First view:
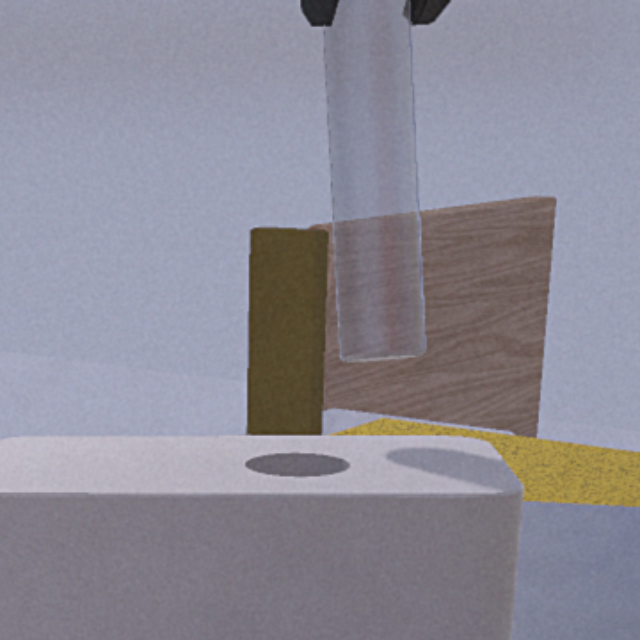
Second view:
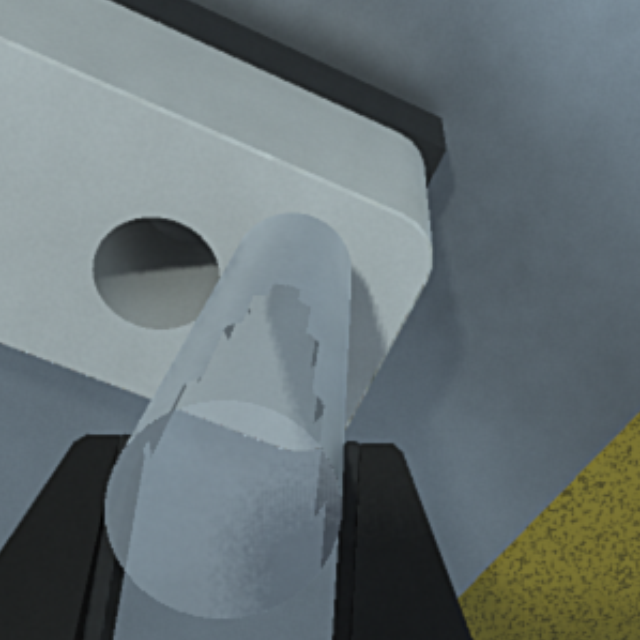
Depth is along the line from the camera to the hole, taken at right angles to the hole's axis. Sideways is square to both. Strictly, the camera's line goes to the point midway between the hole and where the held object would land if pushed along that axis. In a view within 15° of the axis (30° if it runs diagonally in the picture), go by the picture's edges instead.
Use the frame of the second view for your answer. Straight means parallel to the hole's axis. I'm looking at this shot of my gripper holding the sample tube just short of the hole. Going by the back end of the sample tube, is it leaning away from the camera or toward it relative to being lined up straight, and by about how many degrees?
Toward the camera, 12.2°

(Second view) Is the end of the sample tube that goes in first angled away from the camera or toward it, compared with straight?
away

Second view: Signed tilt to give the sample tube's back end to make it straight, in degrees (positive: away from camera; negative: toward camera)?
+12.2°

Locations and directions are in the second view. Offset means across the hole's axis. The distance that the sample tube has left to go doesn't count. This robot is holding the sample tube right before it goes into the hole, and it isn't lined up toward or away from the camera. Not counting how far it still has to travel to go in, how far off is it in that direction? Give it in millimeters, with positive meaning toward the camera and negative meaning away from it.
+17 mm

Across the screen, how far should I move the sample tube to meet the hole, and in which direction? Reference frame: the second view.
20 mm to the left

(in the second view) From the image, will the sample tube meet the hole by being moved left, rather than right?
Yes

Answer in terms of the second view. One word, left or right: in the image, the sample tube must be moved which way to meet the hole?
left
